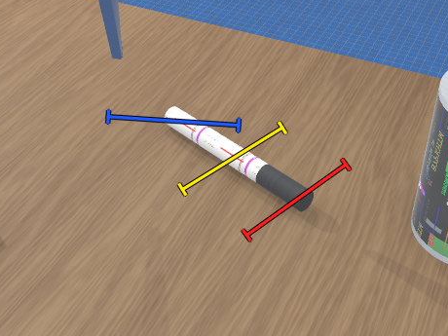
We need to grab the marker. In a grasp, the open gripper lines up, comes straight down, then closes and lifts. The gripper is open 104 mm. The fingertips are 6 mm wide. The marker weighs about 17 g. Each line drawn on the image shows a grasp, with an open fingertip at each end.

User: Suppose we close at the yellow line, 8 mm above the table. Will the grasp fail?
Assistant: No
